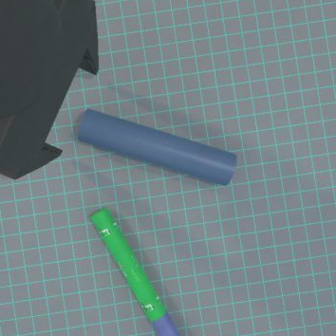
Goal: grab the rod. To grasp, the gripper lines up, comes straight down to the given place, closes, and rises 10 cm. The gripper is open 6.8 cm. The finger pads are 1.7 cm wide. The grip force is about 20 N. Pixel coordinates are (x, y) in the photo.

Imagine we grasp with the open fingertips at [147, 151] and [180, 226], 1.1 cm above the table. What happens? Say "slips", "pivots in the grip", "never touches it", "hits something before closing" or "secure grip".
hits something before closing
